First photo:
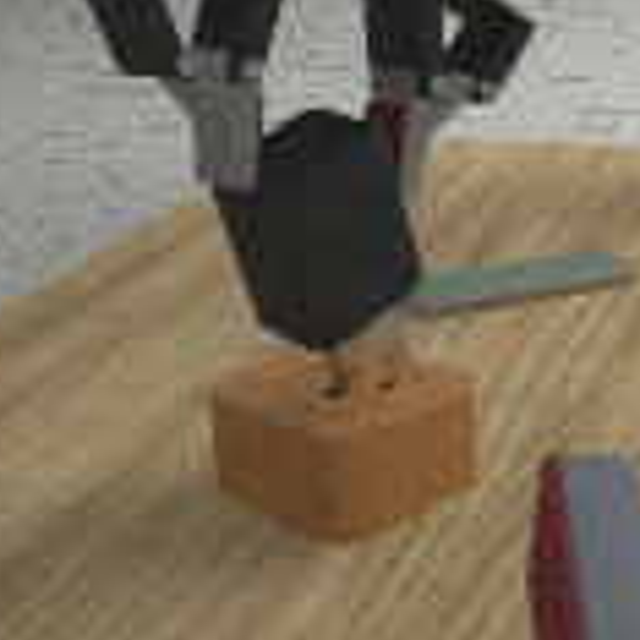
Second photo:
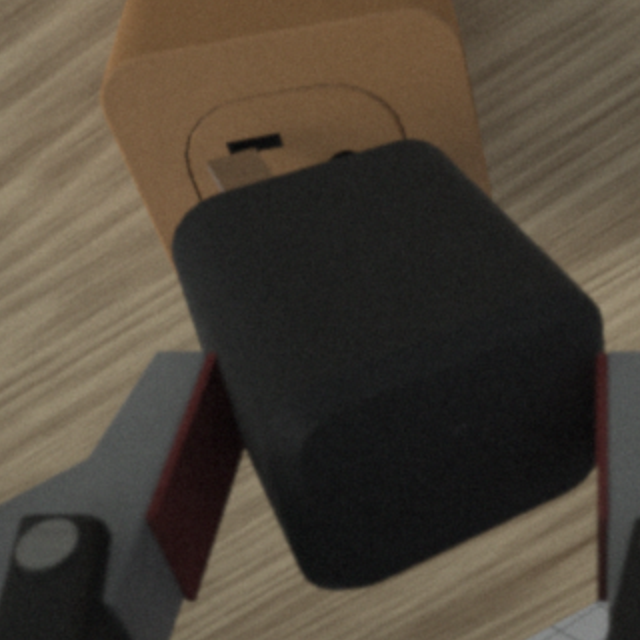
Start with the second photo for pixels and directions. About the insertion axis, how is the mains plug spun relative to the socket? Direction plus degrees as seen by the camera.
CW 4°
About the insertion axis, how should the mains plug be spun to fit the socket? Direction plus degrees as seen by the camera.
CCW 4°
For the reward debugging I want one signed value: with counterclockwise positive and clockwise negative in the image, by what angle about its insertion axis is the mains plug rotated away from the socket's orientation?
-4°
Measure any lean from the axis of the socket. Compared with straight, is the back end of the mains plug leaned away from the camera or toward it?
Toward the camera
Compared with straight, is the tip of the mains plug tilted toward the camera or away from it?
The tip is tilted 8° away from the camera.
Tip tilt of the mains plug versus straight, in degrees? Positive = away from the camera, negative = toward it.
+8°
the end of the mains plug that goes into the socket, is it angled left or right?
left
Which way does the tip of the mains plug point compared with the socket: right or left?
Left
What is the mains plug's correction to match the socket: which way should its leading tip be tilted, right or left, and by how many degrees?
Right, 17 degrees
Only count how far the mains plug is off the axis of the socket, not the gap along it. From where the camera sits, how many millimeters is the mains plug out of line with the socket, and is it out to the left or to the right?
3 mm, to the left
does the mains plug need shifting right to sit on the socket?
yes
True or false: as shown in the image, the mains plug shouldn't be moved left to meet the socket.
True
